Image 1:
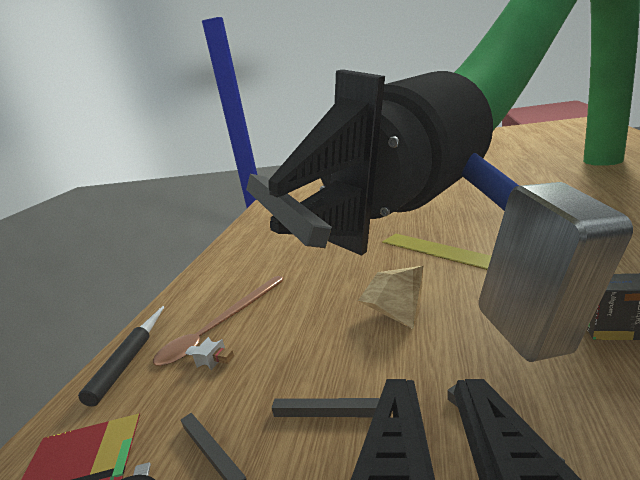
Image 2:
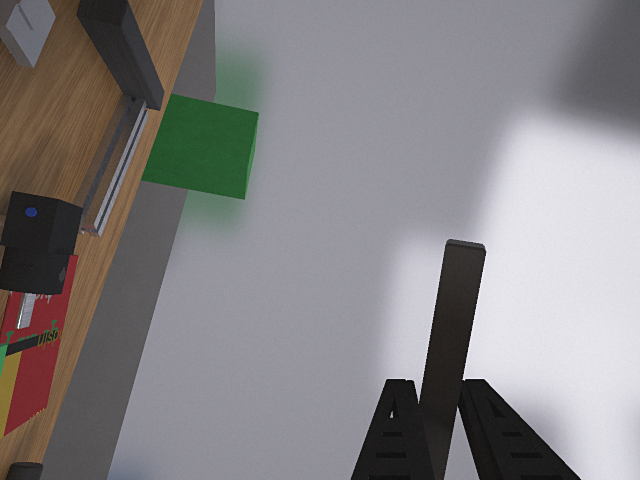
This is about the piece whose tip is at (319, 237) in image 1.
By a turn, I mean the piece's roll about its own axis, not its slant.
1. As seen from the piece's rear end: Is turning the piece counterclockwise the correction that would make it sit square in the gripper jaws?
No
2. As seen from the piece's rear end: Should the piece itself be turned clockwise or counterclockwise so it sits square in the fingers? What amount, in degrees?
Clockwise, 19.3°
